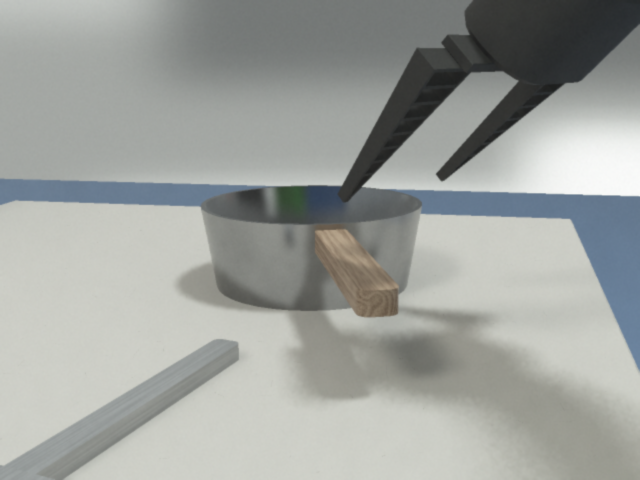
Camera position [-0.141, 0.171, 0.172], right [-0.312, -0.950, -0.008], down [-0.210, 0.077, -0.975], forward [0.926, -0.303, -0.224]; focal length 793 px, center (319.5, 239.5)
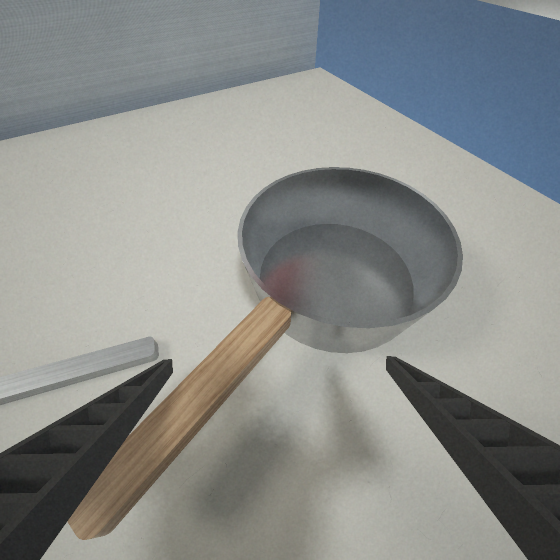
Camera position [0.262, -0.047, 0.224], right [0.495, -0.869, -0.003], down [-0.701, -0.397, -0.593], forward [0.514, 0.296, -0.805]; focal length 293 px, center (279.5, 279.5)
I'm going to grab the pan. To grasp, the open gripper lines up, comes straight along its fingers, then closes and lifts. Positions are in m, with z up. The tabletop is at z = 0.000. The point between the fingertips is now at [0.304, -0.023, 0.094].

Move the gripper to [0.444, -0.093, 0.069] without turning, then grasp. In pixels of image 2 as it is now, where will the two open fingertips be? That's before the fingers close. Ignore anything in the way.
[397, 256] and [535, 254]

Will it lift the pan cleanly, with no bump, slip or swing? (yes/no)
no

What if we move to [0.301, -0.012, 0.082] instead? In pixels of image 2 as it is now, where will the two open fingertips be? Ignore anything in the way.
[158, 369] and [356, 366]

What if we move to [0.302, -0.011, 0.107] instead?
[140, 345] and [367, 342]

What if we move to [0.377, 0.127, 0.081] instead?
[94, 196] and [221, 194]

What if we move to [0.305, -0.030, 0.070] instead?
[198, 386] and [386, 384]

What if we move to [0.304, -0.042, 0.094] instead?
[205, 386] and [428, 383]

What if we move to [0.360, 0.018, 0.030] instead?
[206, 307] and [332, 305]

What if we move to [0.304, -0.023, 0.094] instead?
[173, 366] and [387, 363]

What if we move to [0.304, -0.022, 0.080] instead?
[179, 375] and [377, 372]
